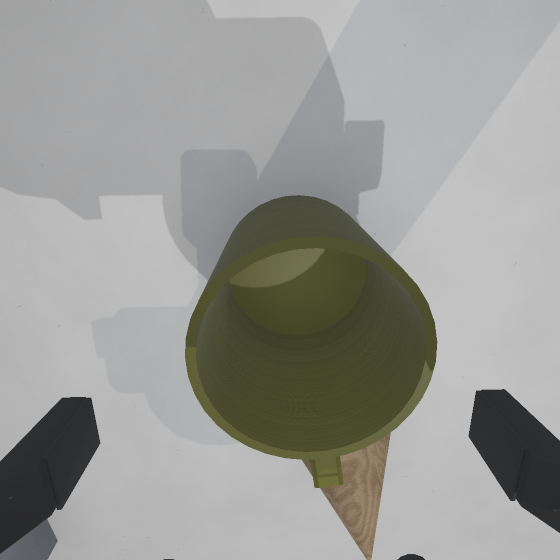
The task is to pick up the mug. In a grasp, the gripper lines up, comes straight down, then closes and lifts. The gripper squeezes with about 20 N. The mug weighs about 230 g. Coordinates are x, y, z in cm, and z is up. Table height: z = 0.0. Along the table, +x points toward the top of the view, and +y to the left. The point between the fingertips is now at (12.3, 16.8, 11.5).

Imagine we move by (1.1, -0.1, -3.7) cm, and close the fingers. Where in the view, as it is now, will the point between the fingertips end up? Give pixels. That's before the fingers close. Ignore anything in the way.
(284, 322)

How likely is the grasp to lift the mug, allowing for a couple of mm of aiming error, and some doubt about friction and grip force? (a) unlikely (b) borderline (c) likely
c
